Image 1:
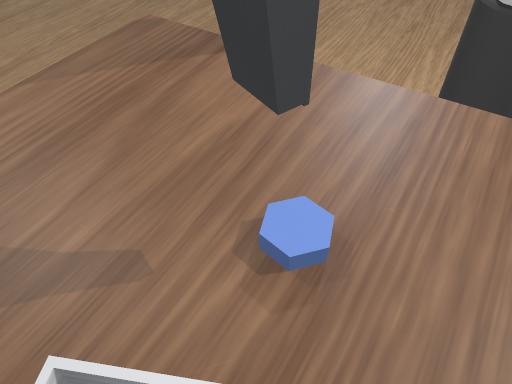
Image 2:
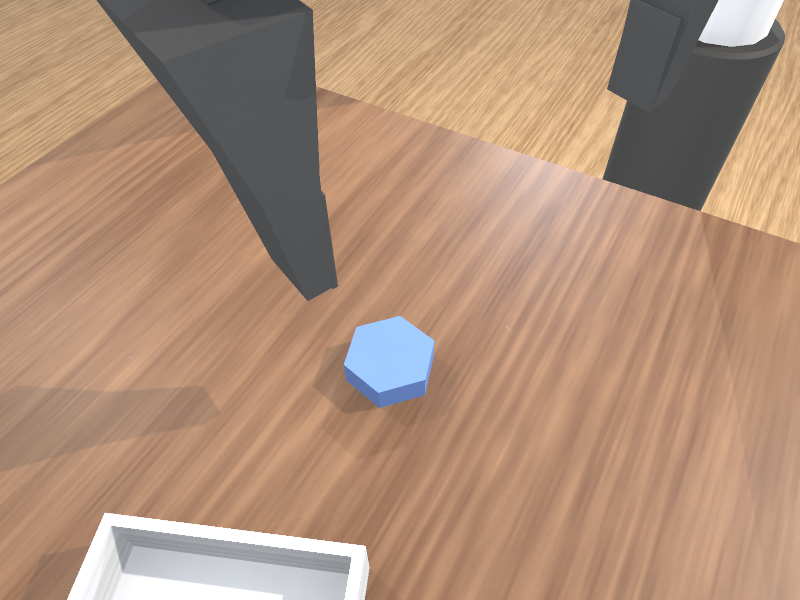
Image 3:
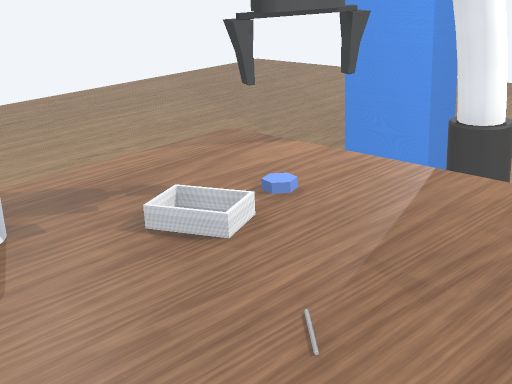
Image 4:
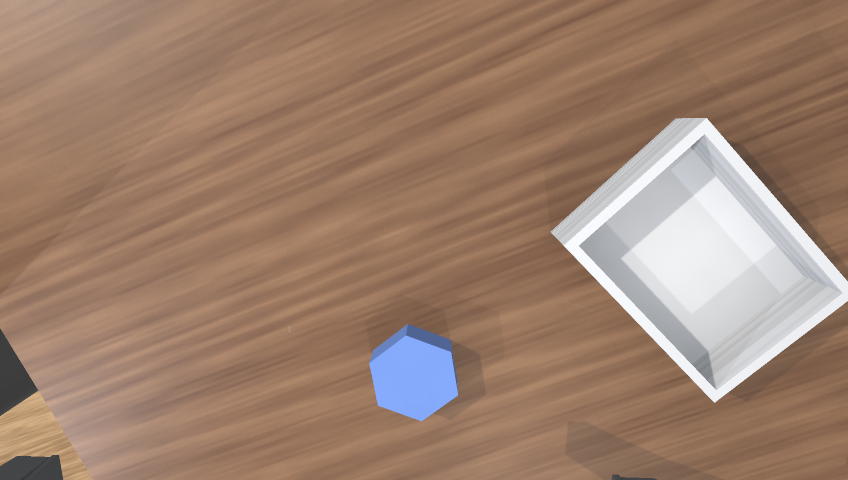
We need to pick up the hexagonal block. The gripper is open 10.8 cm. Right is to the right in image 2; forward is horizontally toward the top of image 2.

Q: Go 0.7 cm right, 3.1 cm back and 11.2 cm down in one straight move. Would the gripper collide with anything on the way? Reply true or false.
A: true
